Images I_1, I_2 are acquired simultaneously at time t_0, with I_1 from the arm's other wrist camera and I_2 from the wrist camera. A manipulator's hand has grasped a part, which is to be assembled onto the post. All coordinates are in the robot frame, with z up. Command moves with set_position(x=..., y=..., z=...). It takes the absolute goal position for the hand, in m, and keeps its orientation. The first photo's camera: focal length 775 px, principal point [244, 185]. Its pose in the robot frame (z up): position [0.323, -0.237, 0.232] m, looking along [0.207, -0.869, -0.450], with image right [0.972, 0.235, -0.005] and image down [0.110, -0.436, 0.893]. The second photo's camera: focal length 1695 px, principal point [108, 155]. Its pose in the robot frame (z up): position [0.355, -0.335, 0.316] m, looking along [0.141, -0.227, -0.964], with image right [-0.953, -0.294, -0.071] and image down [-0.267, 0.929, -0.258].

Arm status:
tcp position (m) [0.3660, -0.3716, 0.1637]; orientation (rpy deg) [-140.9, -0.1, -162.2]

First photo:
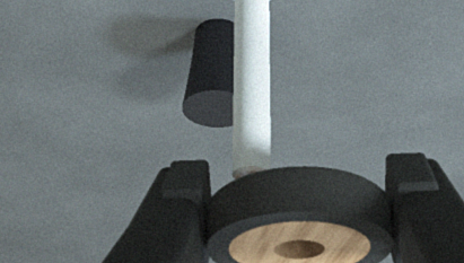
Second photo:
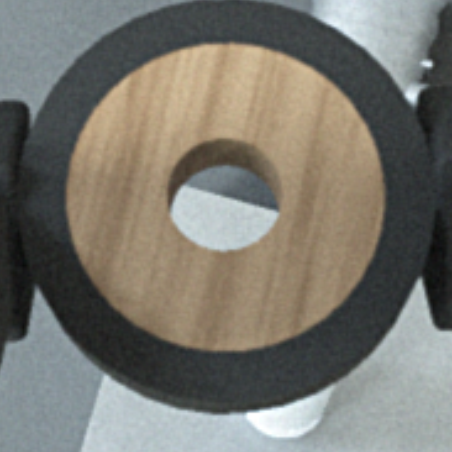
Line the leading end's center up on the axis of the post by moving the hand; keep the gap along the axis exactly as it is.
set_position(x=0.3574, y=-0.3744, z=0.1637)
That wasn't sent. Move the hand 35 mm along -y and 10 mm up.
set_position(x=0.3660, y=-0.4066, z=0.1737)
